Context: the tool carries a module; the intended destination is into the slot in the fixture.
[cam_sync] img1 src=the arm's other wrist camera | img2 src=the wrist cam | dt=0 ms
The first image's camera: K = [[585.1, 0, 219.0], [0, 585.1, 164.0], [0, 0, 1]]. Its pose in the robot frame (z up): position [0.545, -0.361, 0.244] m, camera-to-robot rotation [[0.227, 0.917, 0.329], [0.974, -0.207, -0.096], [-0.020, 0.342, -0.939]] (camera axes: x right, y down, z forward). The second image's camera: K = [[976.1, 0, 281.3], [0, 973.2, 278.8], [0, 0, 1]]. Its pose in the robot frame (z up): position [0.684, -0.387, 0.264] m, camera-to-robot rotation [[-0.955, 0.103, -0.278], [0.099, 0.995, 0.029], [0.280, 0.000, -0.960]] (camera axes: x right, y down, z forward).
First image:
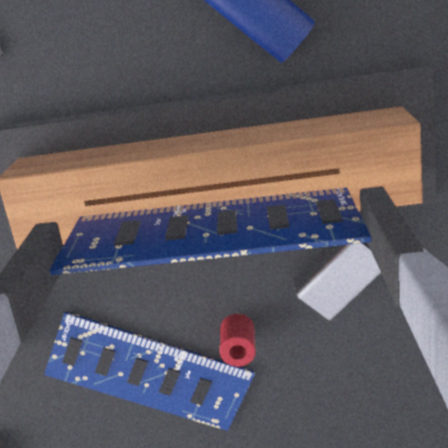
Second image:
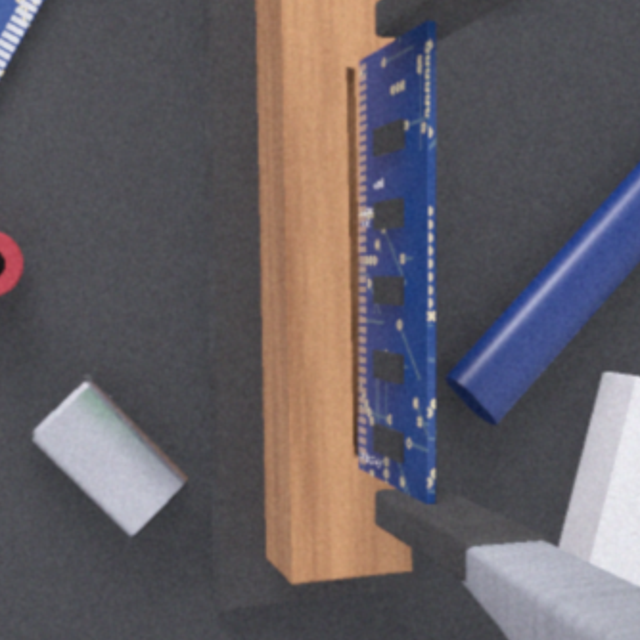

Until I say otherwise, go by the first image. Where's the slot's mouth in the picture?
(210, 187)

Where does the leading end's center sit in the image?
(211, 204)

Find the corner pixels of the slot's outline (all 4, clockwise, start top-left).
(88, 200), (335, 168), (335, 174), (89, 206)

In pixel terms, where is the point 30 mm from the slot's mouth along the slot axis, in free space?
(206, 229)

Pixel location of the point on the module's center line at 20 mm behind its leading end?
(209, 233)

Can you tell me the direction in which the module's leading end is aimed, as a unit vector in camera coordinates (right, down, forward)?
[0.02, -0.34, 0.94]

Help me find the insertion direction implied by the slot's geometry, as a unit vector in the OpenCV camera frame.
[0.02, -0.34, 0.94]

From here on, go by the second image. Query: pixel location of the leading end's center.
(362, 264)

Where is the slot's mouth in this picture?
(354, 262)

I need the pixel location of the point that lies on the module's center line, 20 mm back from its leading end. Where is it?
(402, 263)

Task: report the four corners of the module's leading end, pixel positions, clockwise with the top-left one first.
(358, 70), (366, 70), (365, 458), (358, 459)

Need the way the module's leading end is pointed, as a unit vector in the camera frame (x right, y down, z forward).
[-0.28, 0.00, 0.96]

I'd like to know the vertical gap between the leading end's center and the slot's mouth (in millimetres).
9

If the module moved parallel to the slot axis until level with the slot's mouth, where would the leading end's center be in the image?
(346, 265)

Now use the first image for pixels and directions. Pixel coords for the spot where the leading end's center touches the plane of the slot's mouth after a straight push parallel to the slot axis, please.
(212, 192)

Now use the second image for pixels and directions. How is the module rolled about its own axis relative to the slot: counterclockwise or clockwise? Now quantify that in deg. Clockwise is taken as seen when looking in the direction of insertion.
1° clockwise

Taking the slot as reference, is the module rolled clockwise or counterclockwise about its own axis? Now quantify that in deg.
1° clockwise

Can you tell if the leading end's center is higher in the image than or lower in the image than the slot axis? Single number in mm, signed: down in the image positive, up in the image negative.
0

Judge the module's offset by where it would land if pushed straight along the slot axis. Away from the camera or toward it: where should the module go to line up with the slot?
Away from it

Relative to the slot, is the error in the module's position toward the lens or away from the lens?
Toward the lens

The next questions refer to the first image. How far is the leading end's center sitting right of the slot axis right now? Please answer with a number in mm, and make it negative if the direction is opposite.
1

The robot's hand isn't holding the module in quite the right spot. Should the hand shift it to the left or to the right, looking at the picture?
It should shift it to the left.
